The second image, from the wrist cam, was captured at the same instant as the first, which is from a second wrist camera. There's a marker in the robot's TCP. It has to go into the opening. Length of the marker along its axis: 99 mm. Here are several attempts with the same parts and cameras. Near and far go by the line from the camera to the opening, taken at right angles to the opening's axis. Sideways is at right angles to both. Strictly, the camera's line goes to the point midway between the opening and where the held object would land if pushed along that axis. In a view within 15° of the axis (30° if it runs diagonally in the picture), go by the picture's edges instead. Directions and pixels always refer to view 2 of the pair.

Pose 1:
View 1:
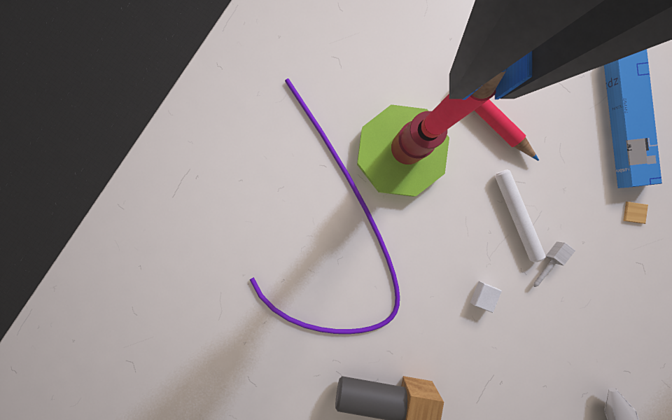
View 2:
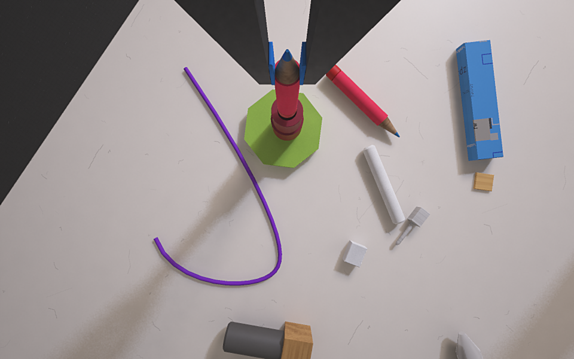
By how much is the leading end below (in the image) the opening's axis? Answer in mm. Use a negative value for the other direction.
0.0
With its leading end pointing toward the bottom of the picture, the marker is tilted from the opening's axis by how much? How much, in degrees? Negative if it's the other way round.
0
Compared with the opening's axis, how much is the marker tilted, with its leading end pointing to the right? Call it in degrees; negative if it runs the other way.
0
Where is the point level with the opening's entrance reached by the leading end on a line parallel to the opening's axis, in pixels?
(287, 110)
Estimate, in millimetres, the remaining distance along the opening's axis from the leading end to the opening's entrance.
7.0 mm

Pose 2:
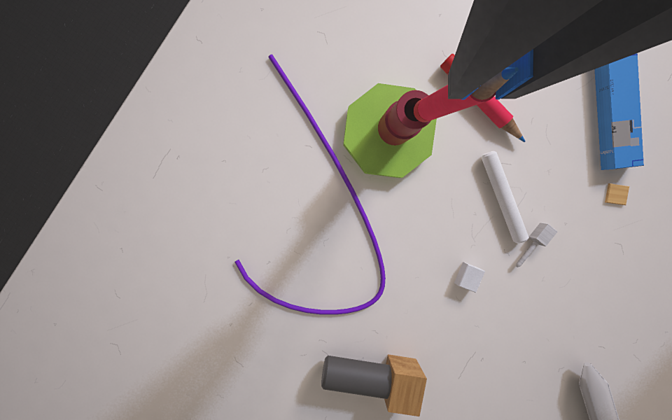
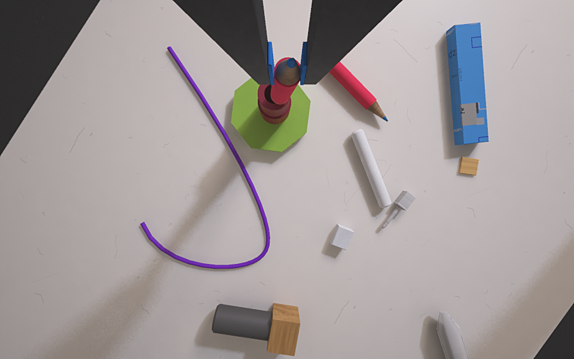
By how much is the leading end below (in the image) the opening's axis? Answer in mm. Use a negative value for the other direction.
1.7
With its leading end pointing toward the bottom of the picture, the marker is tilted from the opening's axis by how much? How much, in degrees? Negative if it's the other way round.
-5
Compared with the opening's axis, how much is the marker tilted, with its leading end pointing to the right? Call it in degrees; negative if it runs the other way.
-3
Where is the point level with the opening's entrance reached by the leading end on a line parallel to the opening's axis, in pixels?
(280, 95)
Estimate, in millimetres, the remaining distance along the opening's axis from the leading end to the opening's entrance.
3.5 mm

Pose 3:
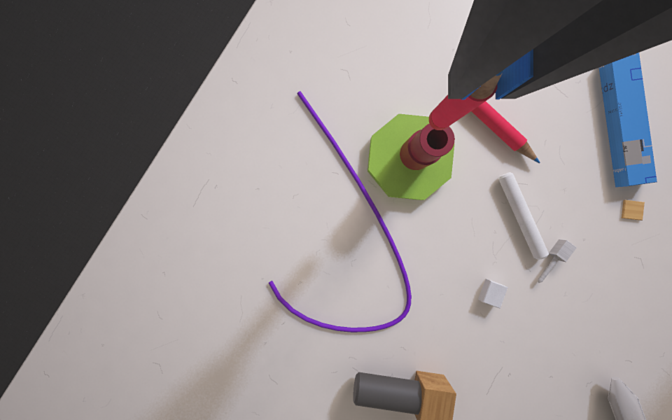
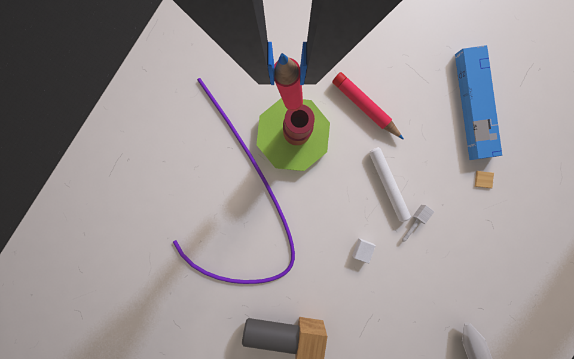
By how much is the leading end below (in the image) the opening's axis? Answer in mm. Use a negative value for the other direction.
-7.8
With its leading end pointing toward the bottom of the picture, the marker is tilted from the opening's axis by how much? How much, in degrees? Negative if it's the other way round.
-4
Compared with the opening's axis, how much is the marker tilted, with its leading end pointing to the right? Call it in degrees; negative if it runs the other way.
4
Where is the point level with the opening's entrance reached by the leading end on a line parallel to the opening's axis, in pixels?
(292, 109)
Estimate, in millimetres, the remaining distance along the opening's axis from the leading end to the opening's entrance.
23.7 mm

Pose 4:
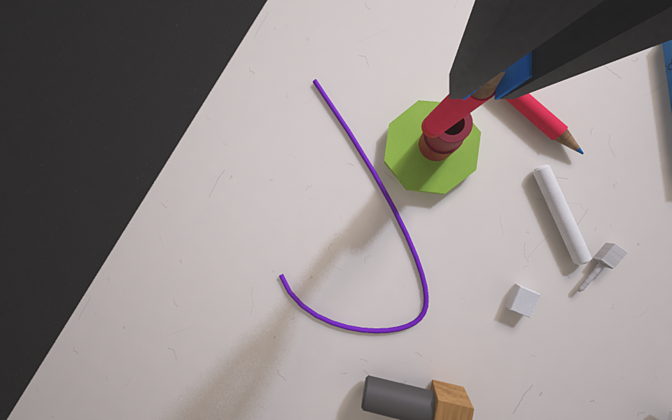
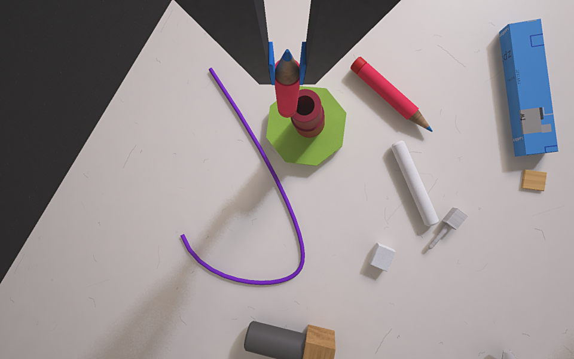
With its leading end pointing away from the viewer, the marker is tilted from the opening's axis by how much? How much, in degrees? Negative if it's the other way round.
3
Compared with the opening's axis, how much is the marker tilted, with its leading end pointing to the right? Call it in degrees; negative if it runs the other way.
-7
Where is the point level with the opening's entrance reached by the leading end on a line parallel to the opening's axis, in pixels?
(287, 108)
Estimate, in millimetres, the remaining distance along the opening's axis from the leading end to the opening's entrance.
1.0 mm

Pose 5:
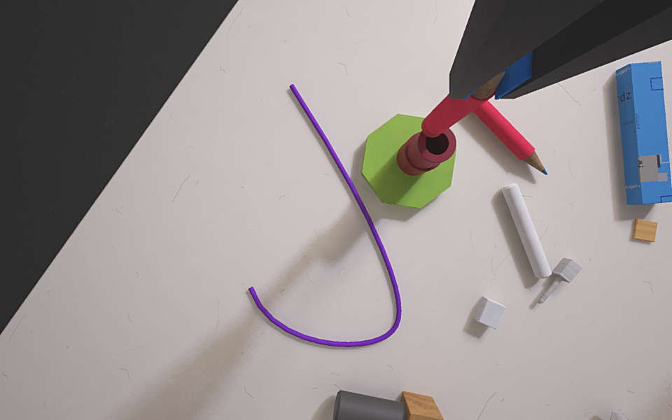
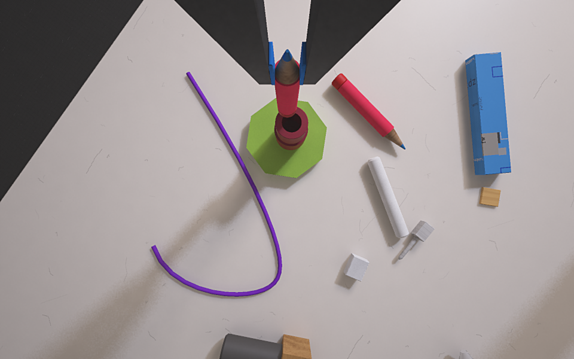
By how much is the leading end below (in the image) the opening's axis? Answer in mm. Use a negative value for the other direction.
-10.7
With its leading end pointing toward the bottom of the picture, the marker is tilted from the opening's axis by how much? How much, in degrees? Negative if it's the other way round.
0
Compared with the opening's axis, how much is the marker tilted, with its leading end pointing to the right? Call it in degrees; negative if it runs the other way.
0
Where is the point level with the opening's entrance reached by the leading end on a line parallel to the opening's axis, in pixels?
(287, 108)
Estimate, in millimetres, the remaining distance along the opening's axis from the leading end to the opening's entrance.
0.2 mm
